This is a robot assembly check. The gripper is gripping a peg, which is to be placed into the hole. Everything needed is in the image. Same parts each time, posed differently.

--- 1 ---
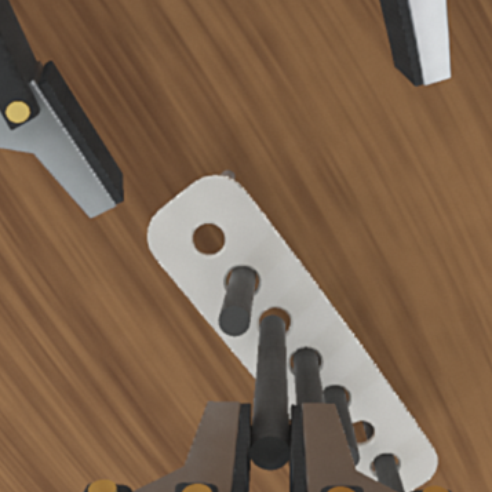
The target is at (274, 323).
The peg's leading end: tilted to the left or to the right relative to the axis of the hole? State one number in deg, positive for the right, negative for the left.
0
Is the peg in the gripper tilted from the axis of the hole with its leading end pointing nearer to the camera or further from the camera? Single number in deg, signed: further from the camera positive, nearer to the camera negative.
0
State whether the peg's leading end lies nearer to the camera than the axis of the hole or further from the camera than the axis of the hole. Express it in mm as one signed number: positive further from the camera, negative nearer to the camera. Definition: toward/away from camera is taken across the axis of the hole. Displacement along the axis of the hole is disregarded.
+0.3
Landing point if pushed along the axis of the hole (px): (272, 324)

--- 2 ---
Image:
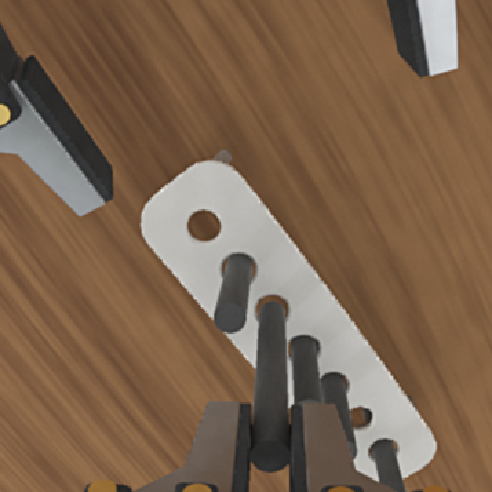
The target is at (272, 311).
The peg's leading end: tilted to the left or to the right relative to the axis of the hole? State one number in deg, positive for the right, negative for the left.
0
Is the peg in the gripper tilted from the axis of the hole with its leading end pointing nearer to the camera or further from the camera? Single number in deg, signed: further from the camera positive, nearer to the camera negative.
0
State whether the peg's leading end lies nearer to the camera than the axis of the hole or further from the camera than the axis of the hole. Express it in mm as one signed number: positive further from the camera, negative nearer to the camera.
+0.5
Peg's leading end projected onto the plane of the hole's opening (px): (272, 312)

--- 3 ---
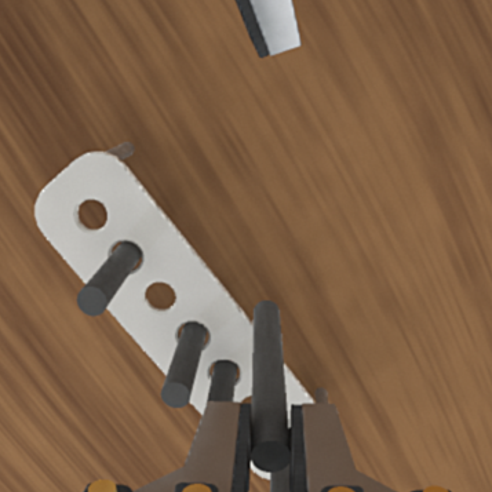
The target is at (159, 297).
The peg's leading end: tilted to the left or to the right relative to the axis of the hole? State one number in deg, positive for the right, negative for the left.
-2
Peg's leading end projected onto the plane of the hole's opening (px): (266, 308)

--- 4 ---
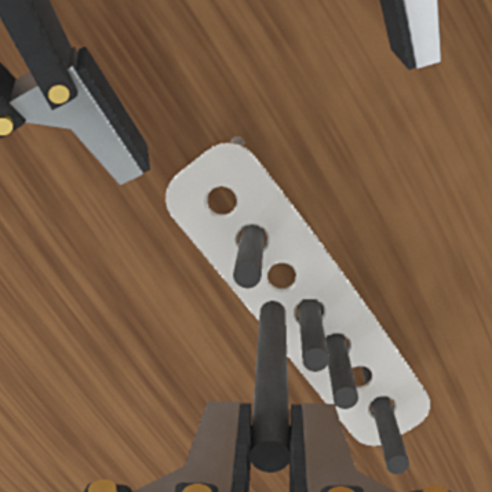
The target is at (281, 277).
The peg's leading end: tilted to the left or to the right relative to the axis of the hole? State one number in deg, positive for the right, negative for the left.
0
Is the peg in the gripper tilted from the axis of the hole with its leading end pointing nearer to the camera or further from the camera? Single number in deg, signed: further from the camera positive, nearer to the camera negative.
0
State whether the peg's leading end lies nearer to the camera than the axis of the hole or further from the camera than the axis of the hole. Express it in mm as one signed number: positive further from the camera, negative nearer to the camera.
+2.4
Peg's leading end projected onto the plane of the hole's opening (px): (273, 283)

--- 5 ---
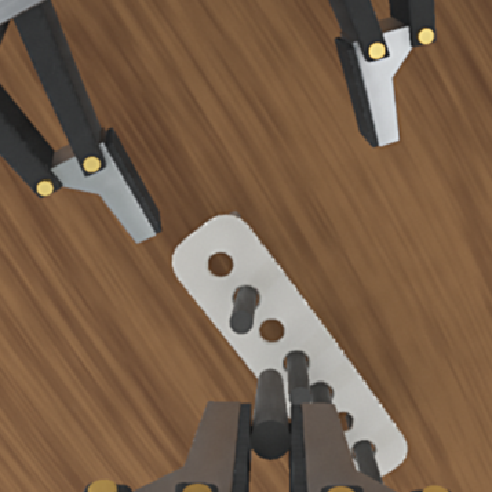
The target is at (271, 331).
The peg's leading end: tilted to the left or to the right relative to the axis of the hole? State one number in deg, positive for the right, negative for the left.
0
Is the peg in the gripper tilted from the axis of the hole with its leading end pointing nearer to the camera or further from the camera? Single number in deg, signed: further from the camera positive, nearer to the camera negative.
+12
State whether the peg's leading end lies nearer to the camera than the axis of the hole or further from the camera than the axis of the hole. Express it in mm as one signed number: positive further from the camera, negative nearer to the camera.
+2.2
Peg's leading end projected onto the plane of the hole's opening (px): (271, 336)

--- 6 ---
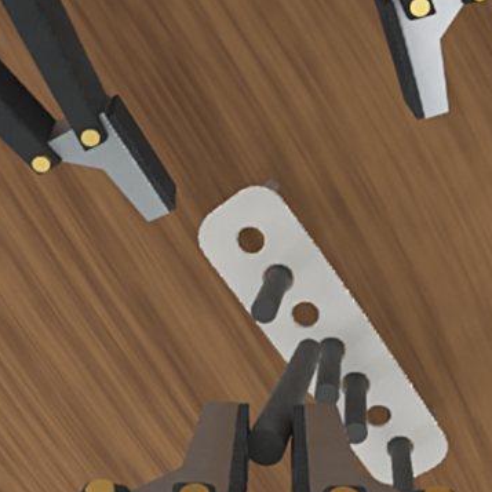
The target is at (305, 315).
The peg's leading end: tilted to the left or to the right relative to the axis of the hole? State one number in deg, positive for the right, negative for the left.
+4
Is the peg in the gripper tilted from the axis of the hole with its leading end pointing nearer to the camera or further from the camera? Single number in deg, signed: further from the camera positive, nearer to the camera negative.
+7
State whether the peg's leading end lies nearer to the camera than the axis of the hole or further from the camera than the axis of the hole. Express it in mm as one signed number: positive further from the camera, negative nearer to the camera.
+0.1
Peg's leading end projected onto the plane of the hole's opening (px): (315, 317)

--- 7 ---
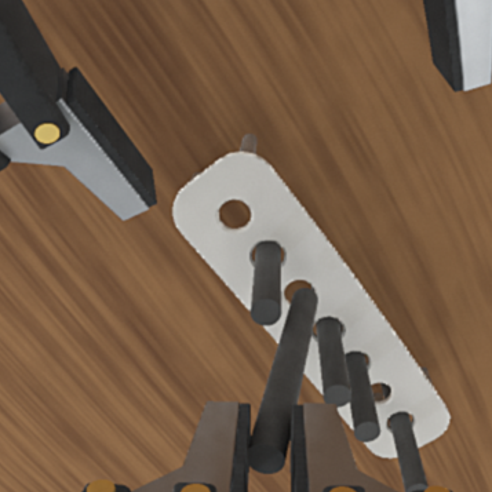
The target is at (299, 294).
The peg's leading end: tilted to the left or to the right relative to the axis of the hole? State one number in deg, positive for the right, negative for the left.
+8
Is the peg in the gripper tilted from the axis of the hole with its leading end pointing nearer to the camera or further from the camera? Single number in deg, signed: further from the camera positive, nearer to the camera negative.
+2
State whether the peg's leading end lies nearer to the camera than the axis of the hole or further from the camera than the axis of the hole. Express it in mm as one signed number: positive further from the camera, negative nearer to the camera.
-3.5
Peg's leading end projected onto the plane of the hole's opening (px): (303, 284)

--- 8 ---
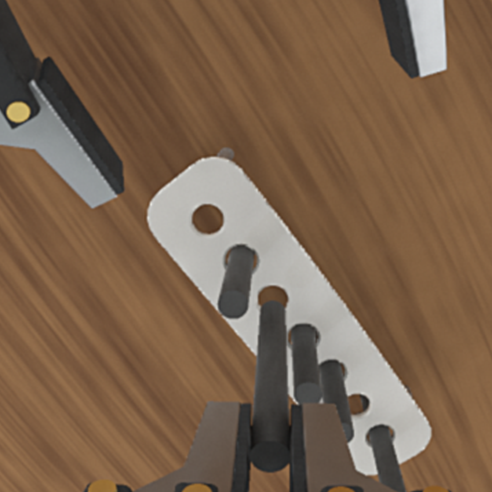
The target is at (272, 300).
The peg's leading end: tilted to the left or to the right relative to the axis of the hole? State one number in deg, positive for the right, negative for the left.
0
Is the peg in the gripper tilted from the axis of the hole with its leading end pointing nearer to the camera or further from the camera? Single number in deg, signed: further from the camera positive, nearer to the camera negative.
0
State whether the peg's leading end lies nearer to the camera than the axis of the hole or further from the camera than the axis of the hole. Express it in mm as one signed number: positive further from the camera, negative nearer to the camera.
0.0
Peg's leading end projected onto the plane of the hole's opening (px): (272, 300)
